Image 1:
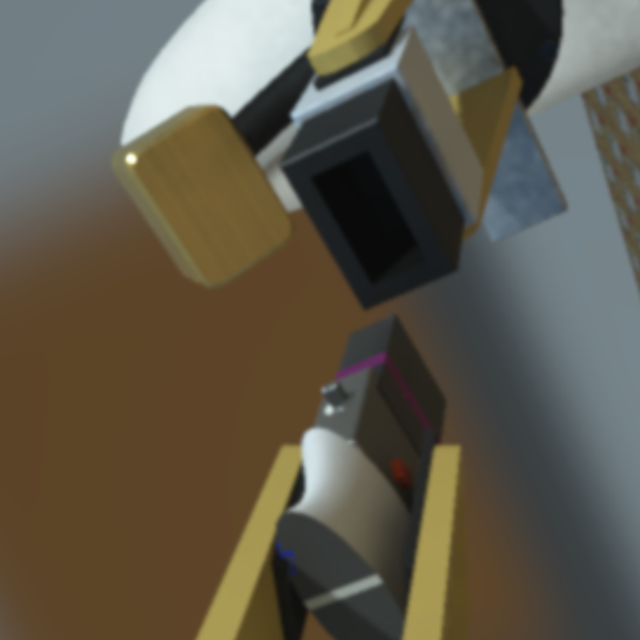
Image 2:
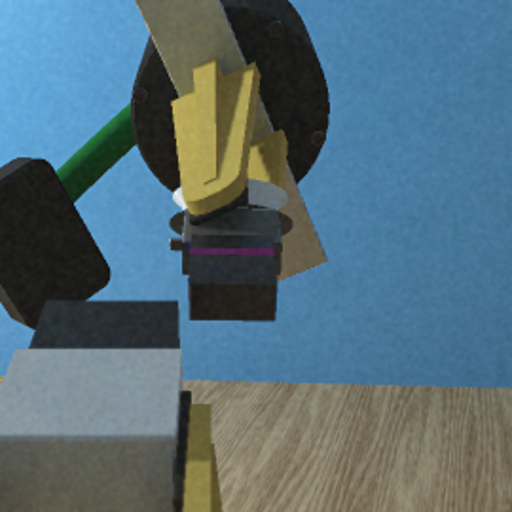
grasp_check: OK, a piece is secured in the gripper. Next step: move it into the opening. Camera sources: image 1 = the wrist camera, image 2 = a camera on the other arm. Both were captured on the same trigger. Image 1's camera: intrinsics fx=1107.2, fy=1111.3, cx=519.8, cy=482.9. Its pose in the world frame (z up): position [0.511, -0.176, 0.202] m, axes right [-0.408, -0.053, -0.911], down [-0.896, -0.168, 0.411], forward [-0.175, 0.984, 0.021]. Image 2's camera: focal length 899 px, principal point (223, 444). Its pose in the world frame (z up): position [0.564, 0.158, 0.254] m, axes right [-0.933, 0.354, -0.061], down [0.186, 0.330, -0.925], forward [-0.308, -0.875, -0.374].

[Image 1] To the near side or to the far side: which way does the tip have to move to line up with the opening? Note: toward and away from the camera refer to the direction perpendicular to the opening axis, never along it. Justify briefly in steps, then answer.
Tip at (399, 365), opening at (370, 220)
Gap along the axis ≈ 0.2 mm
Pushed straight in, it lands at (399, 364)
Its miss has a component of 130.6 px to the far side
Scale that way ≈ 5.99 px/mm
Offset = 130.6 / 5.99 = 21.8 mm
Answer: Near side

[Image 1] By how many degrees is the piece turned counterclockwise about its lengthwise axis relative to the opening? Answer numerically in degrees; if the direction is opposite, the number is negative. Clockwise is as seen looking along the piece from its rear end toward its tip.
1

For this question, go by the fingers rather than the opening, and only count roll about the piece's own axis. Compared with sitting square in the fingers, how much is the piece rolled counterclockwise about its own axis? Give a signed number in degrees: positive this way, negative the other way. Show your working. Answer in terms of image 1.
Across its tip, its midline runs from (378, 374) to (421, 356)
Square in the fingers, that would run from (375, 365) to (423, 365)
So it's rolled about 25° counterclockwise
Answer: 25

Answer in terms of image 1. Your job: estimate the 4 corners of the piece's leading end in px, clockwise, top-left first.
(352, 332), (396, 313), (444, 396), (402, 413)

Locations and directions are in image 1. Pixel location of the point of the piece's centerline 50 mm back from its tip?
(357, 564)

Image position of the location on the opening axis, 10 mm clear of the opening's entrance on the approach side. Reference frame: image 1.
(361, 247)

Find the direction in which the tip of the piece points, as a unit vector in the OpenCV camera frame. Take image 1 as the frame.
[0.01, -0.57, 0.82]

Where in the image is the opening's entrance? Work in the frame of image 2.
(115, 337)

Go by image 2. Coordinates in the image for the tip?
(232, 302)

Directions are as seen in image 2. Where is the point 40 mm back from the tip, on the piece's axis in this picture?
(231, 223)

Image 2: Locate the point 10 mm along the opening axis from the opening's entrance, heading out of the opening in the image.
(120, 313)

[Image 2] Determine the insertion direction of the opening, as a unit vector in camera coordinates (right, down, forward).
[0.00, 0.58, -0.82]

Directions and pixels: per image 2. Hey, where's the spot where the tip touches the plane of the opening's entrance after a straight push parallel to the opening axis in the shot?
(232, 303)
